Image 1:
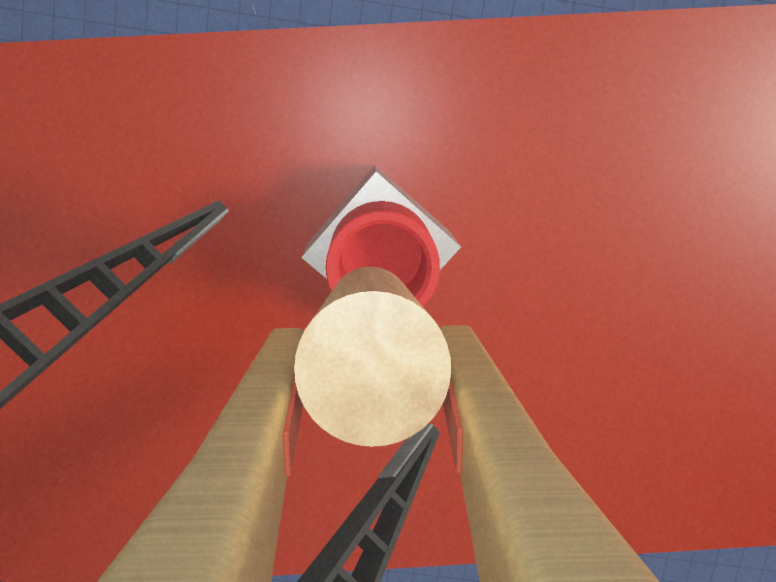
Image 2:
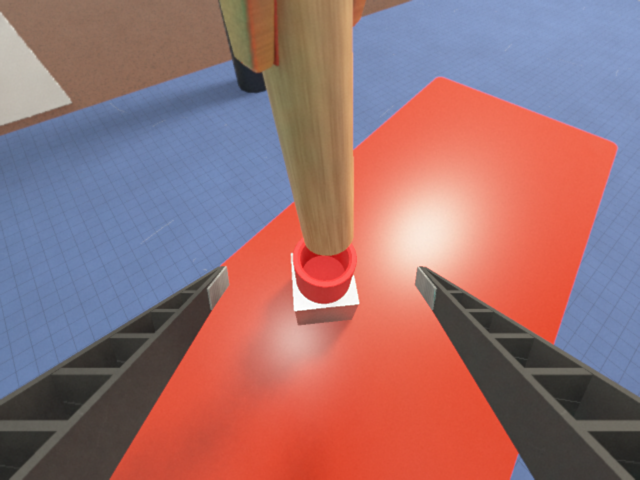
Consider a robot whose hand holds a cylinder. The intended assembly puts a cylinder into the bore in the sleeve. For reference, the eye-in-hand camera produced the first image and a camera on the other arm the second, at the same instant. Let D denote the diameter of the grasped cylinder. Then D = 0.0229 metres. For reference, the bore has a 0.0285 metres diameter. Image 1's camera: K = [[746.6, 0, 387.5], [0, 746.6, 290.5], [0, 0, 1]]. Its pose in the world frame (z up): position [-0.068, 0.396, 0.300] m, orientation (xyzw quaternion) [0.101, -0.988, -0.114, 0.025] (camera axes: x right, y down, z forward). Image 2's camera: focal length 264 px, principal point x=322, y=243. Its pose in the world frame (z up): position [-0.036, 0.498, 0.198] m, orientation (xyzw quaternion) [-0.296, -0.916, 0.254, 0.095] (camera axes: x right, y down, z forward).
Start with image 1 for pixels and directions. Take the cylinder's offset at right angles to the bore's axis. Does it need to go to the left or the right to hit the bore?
right
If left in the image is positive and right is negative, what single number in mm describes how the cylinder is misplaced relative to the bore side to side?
+4.3 mm
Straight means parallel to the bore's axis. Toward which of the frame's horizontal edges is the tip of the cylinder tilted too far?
Toward the bottom edge
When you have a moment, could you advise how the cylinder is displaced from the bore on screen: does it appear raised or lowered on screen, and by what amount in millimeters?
Lowered, 4.5 mm
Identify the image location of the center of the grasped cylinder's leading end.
x=370, y=307
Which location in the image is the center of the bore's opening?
x=382, y=268
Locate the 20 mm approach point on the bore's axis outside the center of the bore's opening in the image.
x=384, y=281
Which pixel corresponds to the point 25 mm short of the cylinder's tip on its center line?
x=370, y=316
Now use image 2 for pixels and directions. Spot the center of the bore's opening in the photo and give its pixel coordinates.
x=324, y=256
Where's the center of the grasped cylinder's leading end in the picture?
x=328, y=235
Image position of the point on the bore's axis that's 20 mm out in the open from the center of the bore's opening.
x=326, y=237
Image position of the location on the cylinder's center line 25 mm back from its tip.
x=323, y=193
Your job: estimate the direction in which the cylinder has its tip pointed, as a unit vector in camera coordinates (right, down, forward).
[0.10, 0.61, 0.79]
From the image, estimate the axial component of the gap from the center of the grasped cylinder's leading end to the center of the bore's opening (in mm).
32.1
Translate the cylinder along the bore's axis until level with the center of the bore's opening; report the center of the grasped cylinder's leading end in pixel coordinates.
x=325, y=266
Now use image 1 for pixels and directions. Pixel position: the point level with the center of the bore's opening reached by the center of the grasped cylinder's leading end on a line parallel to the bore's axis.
x=369, y=282
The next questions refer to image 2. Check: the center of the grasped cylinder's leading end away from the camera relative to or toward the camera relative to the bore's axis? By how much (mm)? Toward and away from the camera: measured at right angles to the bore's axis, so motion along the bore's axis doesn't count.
6.2 mm toward
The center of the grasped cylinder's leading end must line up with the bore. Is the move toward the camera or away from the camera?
away
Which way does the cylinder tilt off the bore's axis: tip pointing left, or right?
right
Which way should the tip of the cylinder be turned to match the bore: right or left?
Left
